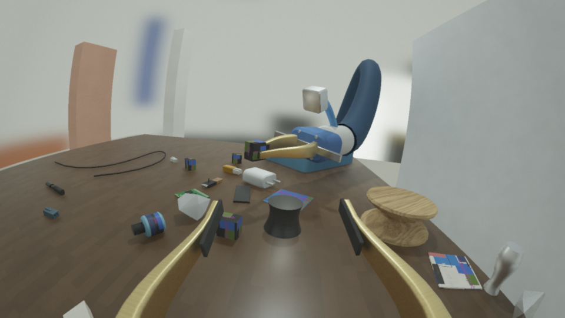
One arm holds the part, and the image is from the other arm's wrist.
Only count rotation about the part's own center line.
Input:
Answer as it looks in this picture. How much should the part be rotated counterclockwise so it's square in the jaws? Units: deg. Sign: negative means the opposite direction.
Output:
-6
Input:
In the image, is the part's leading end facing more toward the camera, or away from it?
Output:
Toward
